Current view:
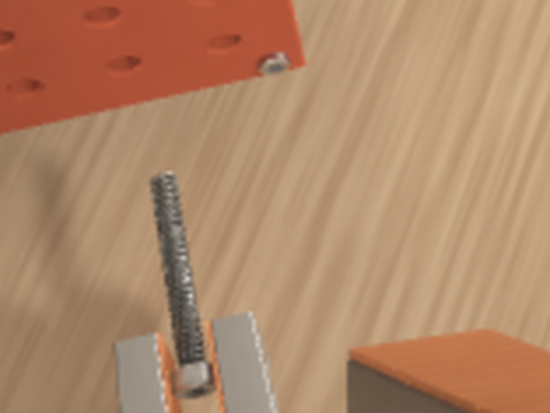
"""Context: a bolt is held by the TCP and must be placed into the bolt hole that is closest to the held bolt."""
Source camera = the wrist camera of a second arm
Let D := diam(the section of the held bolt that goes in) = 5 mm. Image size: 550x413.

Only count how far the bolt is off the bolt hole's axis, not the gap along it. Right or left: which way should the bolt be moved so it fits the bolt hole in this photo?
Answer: left

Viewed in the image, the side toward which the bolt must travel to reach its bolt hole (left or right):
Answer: Left

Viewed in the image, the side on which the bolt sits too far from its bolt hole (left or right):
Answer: Right

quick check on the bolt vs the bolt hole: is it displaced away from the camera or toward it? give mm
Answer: away from the camera, 4.5 mm
